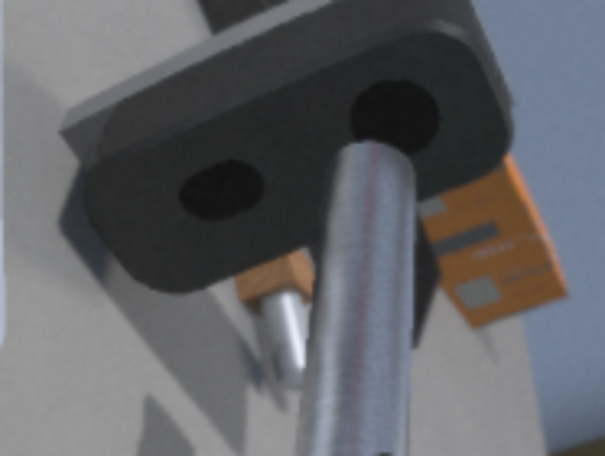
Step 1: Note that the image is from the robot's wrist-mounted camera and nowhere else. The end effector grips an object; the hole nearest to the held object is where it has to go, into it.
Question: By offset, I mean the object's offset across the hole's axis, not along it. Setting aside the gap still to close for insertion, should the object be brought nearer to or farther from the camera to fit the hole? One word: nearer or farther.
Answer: nearer
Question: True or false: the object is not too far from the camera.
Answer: False
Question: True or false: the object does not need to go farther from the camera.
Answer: True
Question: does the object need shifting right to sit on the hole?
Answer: yes
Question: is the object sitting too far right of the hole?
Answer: no
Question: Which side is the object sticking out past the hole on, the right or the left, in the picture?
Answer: left
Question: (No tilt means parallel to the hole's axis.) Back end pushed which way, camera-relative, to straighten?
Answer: Toward the camera.
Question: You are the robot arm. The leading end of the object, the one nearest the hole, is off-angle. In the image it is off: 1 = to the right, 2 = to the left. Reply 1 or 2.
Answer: 1
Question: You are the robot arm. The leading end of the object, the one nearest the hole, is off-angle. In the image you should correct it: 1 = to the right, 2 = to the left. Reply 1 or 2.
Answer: 2
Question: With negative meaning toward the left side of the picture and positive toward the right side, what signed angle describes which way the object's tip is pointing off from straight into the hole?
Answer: +5°
